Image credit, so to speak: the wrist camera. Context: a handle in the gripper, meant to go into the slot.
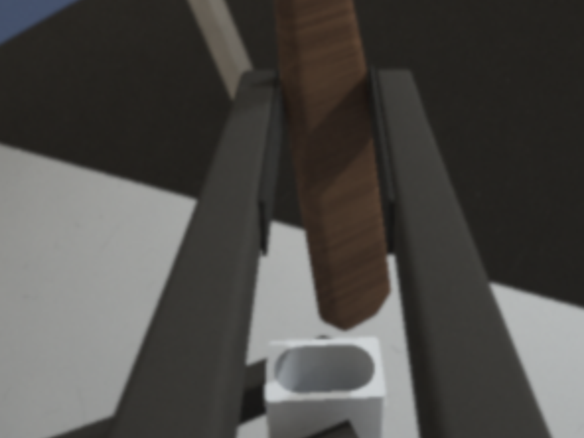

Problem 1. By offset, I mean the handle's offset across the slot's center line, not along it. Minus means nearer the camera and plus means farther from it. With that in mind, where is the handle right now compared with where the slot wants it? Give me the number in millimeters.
+1.1 mm
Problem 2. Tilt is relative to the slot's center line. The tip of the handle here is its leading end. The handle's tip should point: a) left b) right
a
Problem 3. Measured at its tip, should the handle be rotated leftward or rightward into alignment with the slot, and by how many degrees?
Leftward, 7°
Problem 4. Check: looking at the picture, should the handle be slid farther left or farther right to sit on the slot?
Farther left
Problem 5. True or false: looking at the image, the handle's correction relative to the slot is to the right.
False
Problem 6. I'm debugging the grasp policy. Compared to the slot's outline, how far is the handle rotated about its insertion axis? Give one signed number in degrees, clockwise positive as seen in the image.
-28°
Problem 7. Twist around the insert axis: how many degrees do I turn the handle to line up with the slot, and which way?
28°, clockwise
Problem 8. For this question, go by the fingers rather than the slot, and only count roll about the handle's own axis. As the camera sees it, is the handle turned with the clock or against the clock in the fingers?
against
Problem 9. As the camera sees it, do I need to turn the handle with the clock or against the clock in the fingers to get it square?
with
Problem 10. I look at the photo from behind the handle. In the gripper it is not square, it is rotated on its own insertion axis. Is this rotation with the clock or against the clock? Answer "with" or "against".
against
